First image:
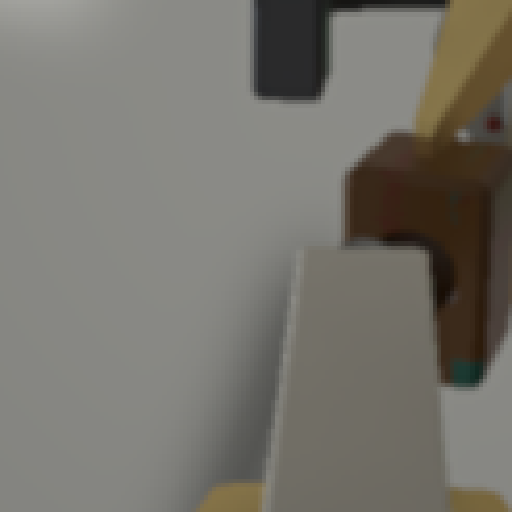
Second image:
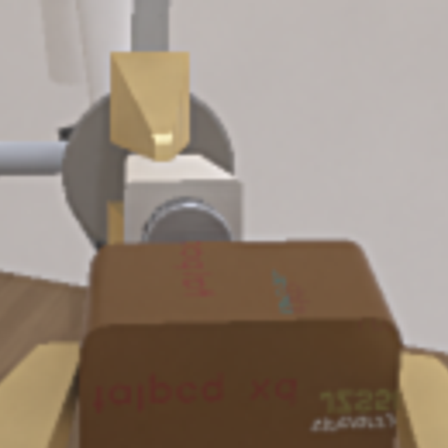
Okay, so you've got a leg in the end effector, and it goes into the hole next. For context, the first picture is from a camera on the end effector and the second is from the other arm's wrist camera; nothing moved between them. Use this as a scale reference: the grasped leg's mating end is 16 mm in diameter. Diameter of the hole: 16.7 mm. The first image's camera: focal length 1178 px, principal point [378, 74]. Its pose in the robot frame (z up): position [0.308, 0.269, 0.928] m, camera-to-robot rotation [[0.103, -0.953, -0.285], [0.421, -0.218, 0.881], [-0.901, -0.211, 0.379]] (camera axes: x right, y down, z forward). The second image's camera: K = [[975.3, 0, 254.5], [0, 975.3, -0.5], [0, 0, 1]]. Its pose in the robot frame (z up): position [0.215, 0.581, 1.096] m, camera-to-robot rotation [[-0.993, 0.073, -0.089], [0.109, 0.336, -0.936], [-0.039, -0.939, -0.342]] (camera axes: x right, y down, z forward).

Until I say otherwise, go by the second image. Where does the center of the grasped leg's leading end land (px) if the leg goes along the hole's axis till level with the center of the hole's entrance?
[192, 291]
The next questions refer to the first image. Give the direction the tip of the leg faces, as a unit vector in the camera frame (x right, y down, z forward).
[0.00, -0.23, 0.97]
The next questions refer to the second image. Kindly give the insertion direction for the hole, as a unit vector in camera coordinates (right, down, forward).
[0.10, 0.23, -0.97]
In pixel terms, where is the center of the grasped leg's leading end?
[189, 250]
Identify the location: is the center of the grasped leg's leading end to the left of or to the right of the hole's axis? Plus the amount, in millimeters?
3 mm left
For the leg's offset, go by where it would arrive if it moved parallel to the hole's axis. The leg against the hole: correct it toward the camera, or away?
away
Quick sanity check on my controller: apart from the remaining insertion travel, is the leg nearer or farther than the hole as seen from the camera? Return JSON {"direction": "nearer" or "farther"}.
{"direction": "nearer"}
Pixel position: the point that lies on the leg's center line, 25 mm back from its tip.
[180, 230]
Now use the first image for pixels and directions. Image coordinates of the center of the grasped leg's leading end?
[362, 279]
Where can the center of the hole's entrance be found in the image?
[411, 274]
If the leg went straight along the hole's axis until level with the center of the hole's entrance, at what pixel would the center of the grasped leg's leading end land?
[386, 251]
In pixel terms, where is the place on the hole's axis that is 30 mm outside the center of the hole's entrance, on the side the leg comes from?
[357, 347]
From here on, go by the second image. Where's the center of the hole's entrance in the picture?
[216, 320]
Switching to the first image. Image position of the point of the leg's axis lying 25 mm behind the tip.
[361, 344]
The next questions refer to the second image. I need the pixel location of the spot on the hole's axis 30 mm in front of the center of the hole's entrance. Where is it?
[205, 231]
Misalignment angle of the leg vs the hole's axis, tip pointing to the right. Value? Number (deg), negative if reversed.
4
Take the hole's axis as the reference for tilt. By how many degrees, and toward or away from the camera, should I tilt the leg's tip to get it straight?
18 degrees, away from the camera.
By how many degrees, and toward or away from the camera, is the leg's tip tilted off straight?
18 degrees, toward the camera.
